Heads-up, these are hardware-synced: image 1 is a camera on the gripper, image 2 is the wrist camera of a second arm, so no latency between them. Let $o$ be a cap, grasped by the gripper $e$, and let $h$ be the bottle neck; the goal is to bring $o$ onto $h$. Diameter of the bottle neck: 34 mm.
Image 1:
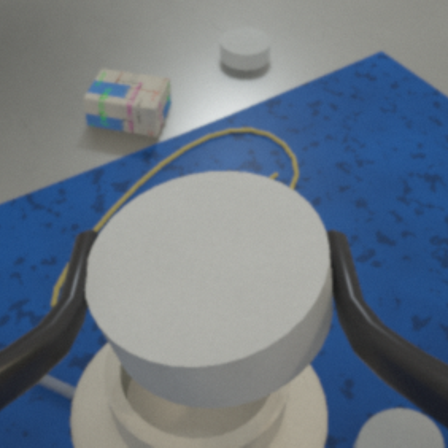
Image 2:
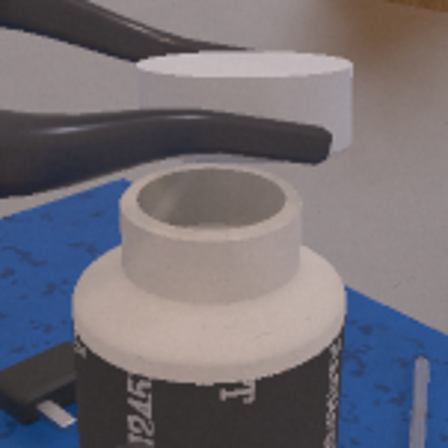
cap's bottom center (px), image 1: [219, 308]
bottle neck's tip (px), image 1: [197, 369]
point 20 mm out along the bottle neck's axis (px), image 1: [194, 310]
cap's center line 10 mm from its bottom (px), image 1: [208, 274]
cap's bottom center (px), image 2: [245, 141]
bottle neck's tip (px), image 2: [212, 197]
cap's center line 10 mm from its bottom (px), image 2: [245, 87]
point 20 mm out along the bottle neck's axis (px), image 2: [212, 96]
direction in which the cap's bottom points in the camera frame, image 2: [-0.01, 0.98, 0.19]
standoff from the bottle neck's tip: 12.5 mm
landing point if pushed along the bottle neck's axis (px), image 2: [244, 203]
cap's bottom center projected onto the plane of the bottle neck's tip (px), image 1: [219, 344]
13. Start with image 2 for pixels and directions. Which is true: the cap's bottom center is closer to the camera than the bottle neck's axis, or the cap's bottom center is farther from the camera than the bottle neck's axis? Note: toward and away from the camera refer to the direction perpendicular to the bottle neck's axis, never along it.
closer
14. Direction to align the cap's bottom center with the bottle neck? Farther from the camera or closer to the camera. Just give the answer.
farther
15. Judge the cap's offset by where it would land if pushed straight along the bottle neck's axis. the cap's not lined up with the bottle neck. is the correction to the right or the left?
to the left
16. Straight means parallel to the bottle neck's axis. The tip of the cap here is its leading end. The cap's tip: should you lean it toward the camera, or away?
away
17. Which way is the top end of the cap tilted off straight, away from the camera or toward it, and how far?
Away from the camera, 10 degrees
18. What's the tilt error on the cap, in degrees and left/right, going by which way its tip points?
2° right
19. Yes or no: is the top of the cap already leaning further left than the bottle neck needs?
yes
